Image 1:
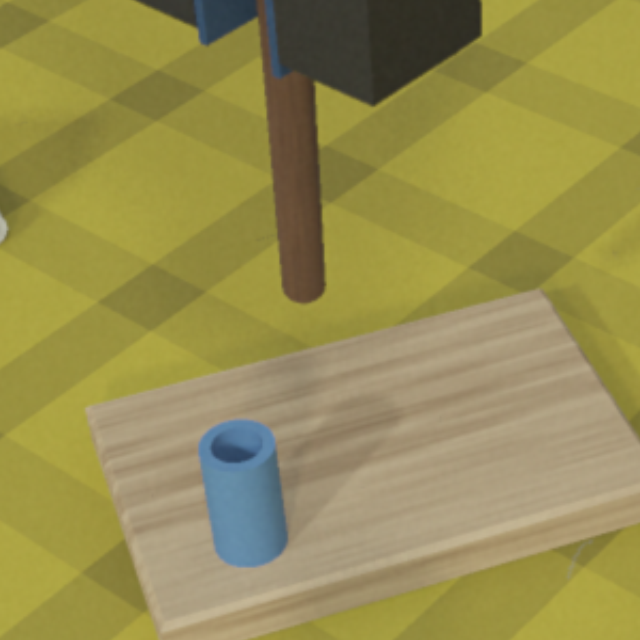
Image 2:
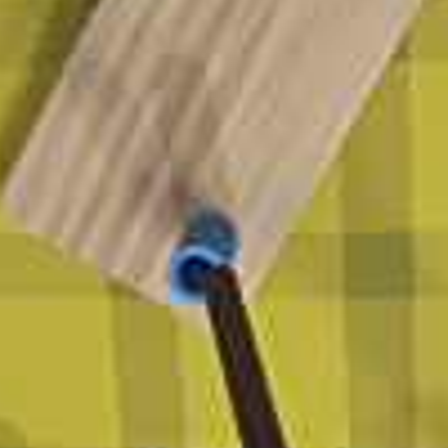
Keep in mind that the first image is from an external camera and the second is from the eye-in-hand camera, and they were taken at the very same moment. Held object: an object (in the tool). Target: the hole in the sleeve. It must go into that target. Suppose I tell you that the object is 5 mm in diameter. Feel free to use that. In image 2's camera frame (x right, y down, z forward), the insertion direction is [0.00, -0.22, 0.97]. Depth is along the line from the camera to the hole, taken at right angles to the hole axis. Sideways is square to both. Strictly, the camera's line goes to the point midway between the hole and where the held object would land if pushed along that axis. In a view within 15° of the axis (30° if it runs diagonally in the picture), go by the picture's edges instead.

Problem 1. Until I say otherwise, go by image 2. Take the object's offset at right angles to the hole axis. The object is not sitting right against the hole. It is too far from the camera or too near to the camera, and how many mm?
Too near to the camera, by 10 mm.

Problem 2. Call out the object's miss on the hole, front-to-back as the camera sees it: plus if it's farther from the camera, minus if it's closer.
-10 mm
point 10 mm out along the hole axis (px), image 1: (227, 382)

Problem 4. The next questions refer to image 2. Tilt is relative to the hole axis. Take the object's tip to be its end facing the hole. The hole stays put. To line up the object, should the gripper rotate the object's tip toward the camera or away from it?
Rotate the tip 5.4° away from the camera.

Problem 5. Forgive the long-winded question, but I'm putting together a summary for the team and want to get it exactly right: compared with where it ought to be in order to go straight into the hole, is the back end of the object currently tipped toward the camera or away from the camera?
Away
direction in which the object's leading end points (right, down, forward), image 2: [-0.25, -0.41, 0.88]
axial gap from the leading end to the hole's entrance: 23 mm
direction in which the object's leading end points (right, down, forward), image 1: [-0.04, 0.52, 0.85]
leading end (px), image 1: (304, 286)
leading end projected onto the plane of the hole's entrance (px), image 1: (320, 433)

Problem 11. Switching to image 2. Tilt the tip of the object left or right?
Right

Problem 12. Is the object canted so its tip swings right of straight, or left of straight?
Left
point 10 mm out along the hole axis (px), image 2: (186, 299)
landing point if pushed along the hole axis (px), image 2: (238, 226)
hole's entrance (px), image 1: (236, 445)
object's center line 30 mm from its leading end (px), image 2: (254, 412)
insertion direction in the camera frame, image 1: [0.03, 0.77, 0.64]
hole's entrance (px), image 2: (196, 275)
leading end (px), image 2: (218, 279)
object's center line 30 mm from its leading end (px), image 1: (292, 124)

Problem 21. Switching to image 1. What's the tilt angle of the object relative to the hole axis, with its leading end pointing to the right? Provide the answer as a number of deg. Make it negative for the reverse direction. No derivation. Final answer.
-0.8

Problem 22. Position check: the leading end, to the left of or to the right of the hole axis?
right

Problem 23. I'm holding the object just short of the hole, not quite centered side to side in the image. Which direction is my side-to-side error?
Rightward.
